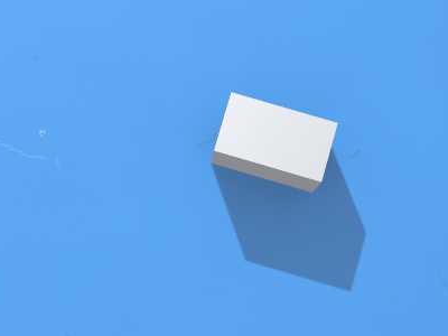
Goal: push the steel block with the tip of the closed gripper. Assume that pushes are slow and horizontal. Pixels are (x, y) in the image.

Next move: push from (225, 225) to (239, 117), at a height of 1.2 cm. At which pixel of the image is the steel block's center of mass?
(272, 143)

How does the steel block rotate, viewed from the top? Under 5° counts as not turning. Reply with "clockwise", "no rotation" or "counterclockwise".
clockwise
